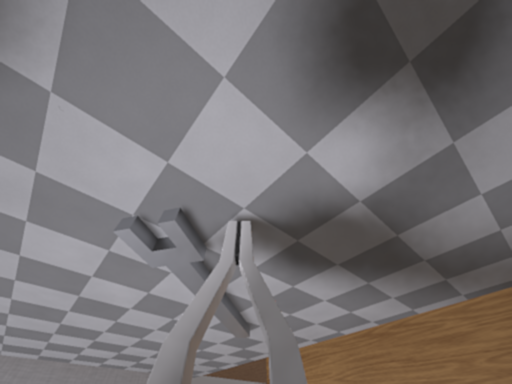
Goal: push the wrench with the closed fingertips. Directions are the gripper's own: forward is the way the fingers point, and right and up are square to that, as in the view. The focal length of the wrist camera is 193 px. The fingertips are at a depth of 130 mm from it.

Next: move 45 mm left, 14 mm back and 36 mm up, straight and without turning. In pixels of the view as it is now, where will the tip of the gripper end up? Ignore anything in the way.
[143, 201]

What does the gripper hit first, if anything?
Nothing
